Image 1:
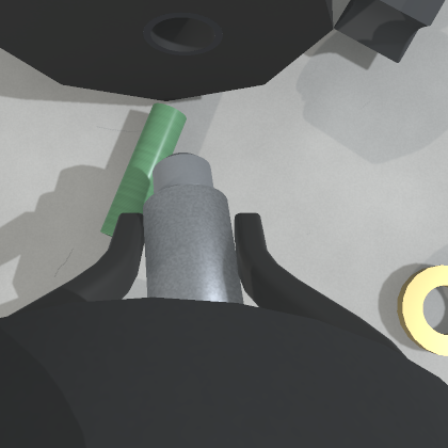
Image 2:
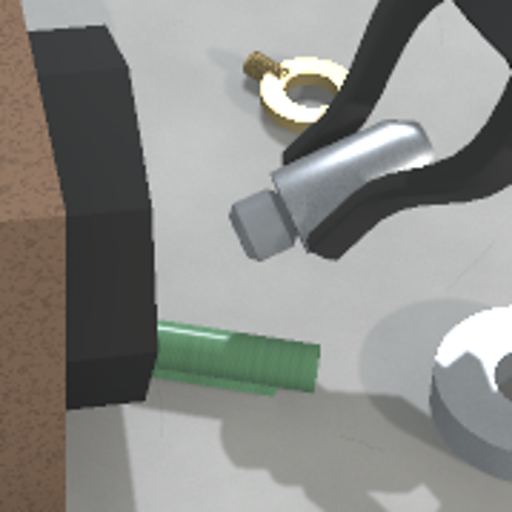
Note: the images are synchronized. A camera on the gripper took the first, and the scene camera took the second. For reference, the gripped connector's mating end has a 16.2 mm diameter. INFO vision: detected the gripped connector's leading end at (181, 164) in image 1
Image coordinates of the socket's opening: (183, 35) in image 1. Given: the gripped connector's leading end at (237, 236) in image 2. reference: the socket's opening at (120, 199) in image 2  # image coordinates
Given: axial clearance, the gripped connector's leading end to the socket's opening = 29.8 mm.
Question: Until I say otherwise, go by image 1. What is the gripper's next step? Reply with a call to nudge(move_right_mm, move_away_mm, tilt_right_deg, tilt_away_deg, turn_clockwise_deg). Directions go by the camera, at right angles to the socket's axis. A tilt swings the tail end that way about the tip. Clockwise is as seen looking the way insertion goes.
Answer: nudge(0.2, -15.9, -5, 21, 0)

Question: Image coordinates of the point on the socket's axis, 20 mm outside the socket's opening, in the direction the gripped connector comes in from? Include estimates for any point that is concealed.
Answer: (182, 109)

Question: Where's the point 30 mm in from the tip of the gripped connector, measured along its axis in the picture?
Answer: (191, 263)

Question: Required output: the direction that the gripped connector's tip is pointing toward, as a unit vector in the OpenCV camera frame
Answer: [-0.11, -0.86, 0.50]

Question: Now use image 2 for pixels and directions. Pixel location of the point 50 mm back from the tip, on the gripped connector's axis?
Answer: (419, 153)

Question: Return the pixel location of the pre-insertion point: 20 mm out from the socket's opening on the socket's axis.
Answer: (201, 191)

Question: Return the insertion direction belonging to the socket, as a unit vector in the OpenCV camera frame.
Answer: [-0.98, 0.10, -0.17]

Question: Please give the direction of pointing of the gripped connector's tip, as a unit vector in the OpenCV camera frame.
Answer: [-0.91, 0.42, 0.00]

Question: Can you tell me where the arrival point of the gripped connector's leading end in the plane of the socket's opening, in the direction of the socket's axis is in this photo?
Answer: (119, 249)

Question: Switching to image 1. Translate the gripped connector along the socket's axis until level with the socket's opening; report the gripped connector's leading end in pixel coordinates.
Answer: (182, 64)
